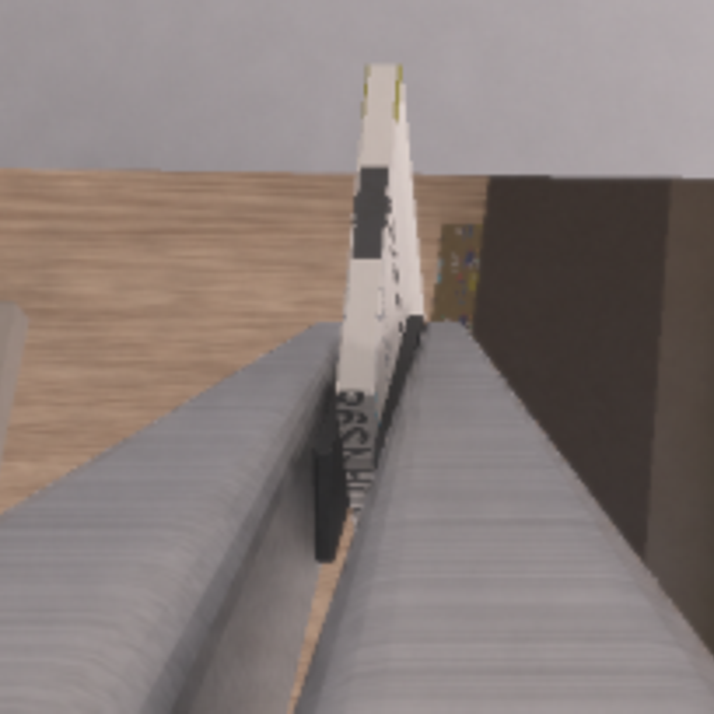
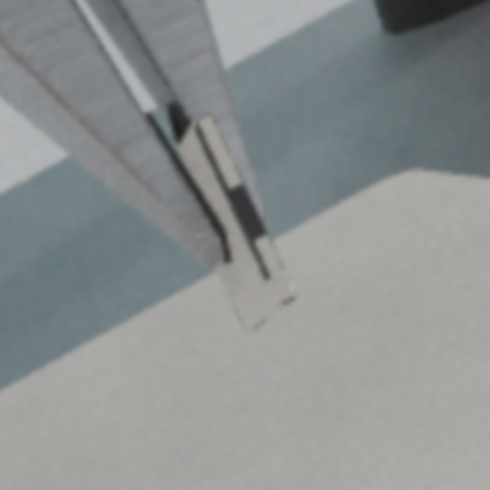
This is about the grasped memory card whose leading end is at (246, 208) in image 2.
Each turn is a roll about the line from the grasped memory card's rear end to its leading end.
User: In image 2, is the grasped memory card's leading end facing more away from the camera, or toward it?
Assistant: toward
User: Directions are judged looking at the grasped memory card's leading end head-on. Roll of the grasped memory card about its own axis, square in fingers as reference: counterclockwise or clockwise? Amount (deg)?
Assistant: 0°
